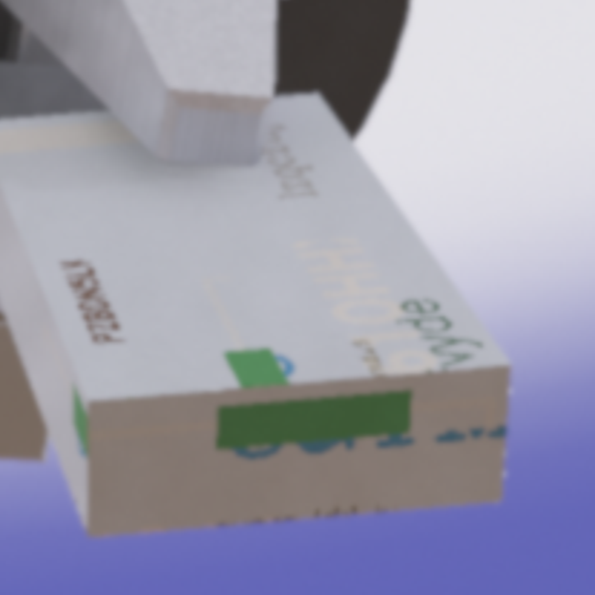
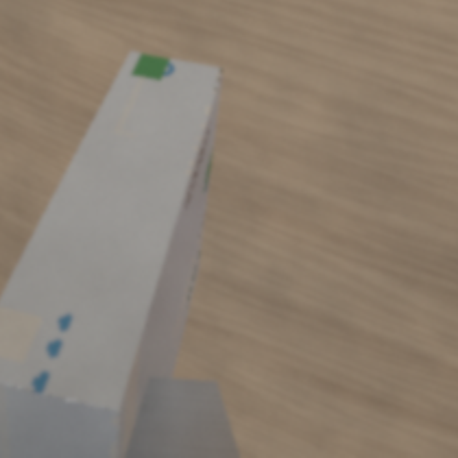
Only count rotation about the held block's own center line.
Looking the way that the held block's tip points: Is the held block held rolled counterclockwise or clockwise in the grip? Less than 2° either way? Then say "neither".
Clockwise
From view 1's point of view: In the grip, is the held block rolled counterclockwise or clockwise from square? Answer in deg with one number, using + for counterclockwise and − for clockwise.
10
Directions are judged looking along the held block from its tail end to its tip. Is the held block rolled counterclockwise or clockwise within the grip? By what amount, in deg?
10° clockwise
